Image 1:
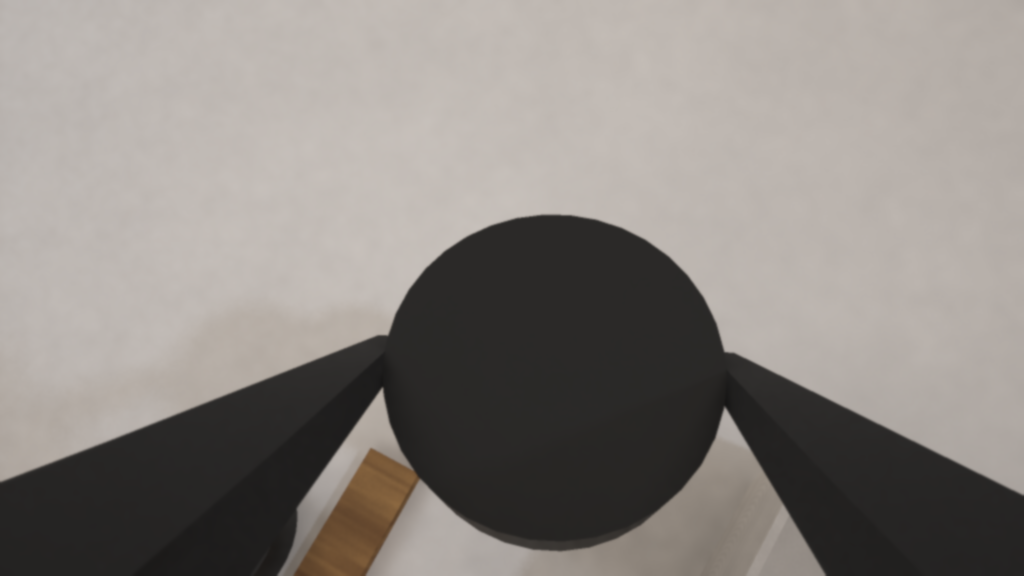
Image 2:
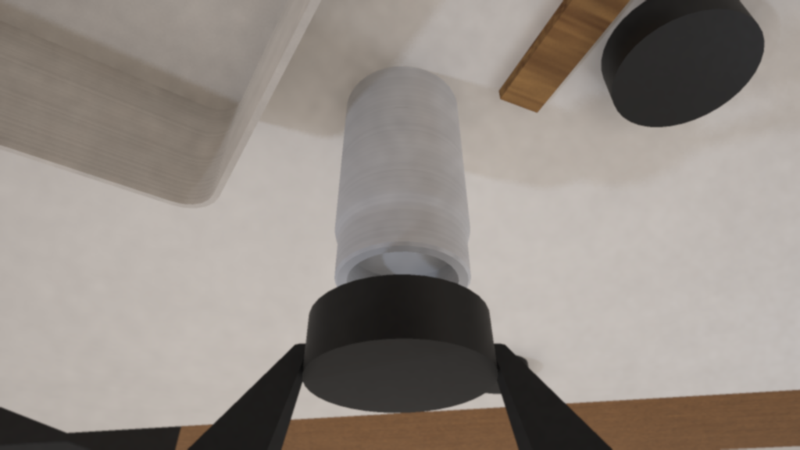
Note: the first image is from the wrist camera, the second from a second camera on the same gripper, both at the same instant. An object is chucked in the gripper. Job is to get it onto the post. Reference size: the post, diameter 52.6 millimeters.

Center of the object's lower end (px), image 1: x=551, y=392
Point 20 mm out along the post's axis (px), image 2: x=402, y=331
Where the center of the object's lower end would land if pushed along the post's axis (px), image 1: x=550, y=426
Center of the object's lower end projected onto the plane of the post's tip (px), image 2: x=399, y=256
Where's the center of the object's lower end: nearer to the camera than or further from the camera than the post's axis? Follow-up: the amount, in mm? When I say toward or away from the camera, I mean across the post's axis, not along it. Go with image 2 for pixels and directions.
Nearer, 18.3 mm
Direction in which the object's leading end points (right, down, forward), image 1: [0.05, 0.44, 0.90]
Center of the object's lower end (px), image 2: x=399, y=322
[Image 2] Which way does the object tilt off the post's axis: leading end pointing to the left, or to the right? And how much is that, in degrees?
Left, 1°
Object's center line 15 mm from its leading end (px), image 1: x=551, y=367
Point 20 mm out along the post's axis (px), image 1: x=549, y=319
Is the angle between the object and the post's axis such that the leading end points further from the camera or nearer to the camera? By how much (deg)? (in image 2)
Further, 1°
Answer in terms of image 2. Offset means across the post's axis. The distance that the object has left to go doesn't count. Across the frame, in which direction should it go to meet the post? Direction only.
right
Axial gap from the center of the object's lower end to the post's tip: 25.6 mm
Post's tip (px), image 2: x=402, y=283
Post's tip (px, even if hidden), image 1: x=548, y=353
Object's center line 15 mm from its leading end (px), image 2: x=400, y=366
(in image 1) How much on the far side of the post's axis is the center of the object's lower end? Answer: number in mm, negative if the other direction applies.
-18.3
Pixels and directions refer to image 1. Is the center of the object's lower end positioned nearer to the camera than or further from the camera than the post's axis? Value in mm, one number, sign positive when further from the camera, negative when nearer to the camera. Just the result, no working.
-18.3
